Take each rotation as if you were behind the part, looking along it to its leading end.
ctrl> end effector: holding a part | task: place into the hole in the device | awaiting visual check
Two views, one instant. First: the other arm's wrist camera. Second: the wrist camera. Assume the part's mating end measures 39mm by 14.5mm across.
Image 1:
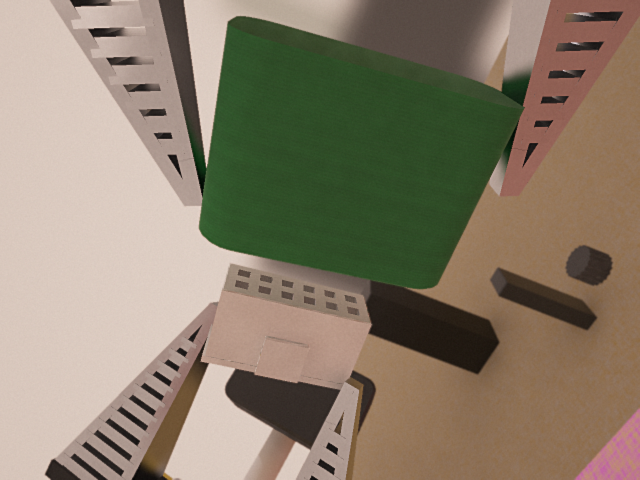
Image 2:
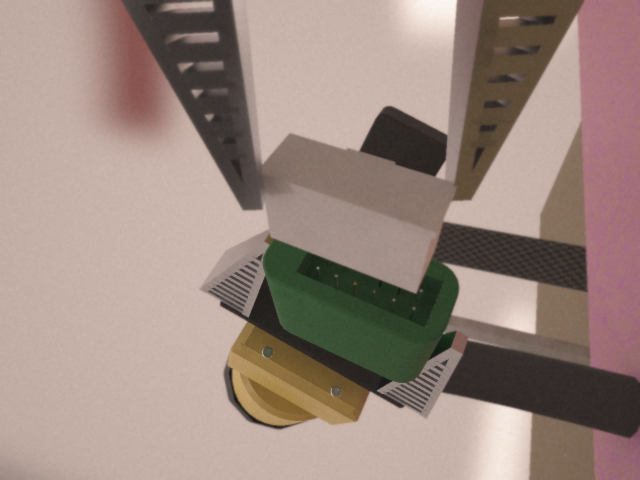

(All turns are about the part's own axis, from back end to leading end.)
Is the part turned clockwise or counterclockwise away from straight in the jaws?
Clockwise
